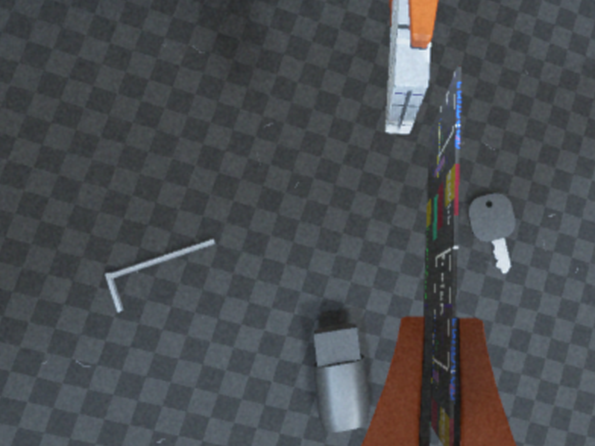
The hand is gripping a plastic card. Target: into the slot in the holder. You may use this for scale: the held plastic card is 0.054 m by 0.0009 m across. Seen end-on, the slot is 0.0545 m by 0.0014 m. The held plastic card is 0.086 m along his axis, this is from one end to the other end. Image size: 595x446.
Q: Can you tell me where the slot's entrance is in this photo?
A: (403, 113)
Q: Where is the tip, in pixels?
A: (442, 104)
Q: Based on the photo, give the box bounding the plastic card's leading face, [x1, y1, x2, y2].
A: [429, 67, 460, 131]
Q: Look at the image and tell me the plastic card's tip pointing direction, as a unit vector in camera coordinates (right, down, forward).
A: [0.03, -0.97, 0.23]
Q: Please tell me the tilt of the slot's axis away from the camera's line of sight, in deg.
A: 76°
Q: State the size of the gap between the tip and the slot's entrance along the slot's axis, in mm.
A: 3 mm
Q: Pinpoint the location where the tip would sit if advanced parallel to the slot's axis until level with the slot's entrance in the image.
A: (443, 95)
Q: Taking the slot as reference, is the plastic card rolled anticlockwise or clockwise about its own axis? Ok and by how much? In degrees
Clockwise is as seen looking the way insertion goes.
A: 0°
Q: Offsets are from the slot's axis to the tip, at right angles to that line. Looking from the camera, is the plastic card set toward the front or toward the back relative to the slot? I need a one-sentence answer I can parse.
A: It is set toward the front.
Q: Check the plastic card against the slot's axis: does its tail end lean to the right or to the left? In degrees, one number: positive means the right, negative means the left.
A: 1
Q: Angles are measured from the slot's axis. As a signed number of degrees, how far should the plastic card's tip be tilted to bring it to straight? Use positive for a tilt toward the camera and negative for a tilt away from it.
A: +5°
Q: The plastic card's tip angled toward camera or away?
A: away
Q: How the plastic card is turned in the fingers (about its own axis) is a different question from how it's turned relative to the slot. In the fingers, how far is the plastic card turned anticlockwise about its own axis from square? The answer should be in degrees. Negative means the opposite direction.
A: -8
